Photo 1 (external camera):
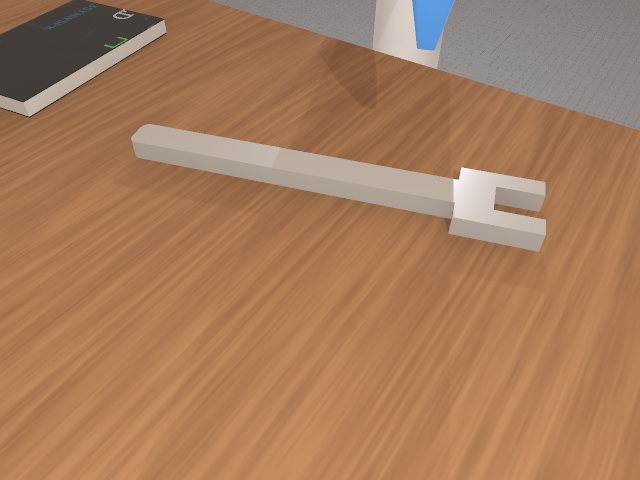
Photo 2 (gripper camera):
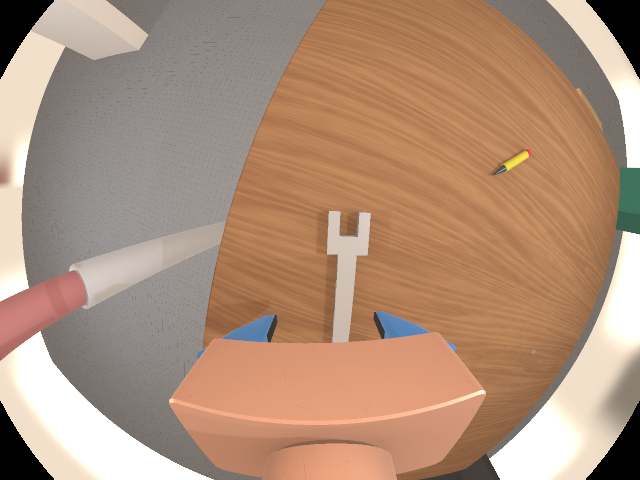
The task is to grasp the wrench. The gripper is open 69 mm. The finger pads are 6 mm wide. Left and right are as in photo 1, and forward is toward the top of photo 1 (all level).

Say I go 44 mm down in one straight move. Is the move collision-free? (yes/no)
yes
